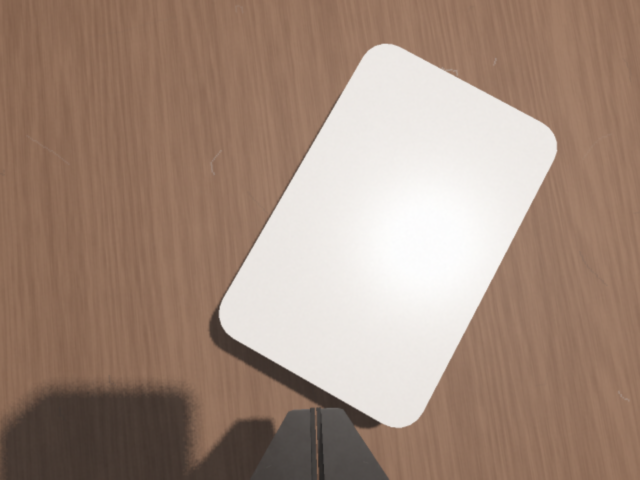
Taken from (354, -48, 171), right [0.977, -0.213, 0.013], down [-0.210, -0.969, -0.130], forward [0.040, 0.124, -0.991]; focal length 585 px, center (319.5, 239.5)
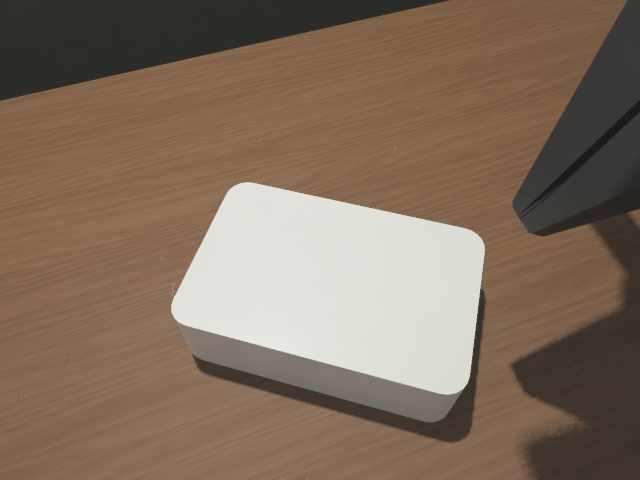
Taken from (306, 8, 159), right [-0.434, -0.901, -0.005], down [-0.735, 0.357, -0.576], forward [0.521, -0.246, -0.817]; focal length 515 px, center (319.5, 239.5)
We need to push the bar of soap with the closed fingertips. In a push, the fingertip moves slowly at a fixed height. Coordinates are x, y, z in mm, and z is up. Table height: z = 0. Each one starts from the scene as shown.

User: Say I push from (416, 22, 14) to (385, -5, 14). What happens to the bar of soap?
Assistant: It slides, and turns counterclockwise by about 15° (seen from above).

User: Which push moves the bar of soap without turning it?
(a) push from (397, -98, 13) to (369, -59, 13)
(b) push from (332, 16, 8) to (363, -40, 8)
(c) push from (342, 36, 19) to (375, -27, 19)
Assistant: (c)
